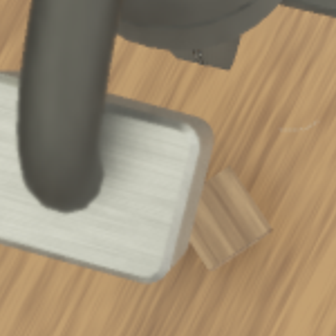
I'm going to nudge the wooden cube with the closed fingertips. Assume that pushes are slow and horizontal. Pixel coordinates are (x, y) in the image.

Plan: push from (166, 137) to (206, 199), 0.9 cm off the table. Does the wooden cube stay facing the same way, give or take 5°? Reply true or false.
true
